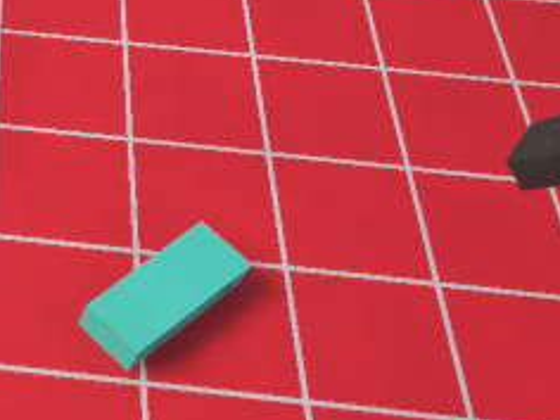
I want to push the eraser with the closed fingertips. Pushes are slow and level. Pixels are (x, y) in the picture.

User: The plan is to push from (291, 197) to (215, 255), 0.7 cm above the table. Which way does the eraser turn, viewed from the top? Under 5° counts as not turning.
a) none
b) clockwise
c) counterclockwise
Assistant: a
